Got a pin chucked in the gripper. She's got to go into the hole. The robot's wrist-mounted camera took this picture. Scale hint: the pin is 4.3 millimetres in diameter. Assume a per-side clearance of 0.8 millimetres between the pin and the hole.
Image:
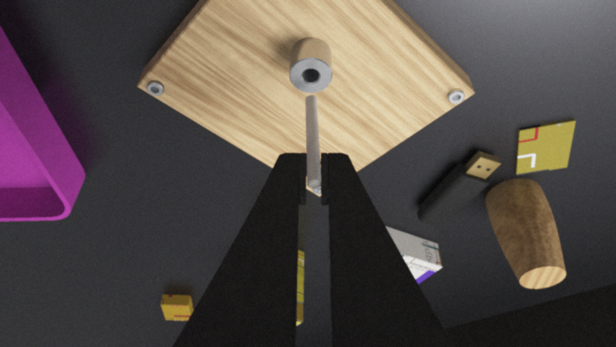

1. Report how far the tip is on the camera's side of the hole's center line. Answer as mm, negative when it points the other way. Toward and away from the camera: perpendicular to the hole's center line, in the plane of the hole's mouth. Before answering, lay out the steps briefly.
Tip at [311, 98], hole at [310, 76]
Gap along the axis ≈ 6.8 mm
Pushed straight in, it lands at [311, 86]
Its miss has a component of 10.1 px further from the camera
Scale that way ≈ 2.29 px/mm
Offset = 10.1 / 2.29 = 4.4 mm
Answer: -4.4
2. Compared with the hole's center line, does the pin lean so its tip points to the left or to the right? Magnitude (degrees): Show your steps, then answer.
Tip at [311, 98]
30 mm back along its center line: [313, 164]
If it were straight, that would be at [310, 161]
The difference has a component of 2.7 px to the right
At about 3.26 px/mm, that's 2.7 / 3.26 = 0.8 mm
Its rear end leans asin(0.8 / 30) = 2° that way, so its tip points to the left
Answer: Left, 2 degrees
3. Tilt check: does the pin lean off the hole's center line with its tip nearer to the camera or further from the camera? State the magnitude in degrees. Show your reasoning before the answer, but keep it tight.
Tip at [311, 98]
30 mm back along its center line: [313, 164]
If it were straight, that would be at [310, 161]
The difference has a component of 3.3 px further from the camera
At about 2.23 px/mm, that's 3.3 / 2.23 = 1.5 mm
Its rear end leans asin(1.5 / 30) = 3° that way, so its tip points nearer to the camera
Answer: Nearer, 3 degrees
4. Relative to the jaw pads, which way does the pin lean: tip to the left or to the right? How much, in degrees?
Left, 2 degrees
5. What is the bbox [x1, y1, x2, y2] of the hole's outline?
[302, 69, 319, 83]
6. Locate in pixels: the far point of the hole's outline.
[310, 83]
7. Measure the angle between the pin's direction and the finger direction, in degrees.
3 degrees
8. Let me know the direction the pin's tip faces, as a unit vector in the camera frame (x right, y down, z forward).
[-0.03, -0.77, 0.63]
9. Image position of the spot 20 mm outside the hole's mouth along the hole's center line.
[310, 114]
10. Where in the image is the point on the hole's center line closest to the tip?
[310, 88]
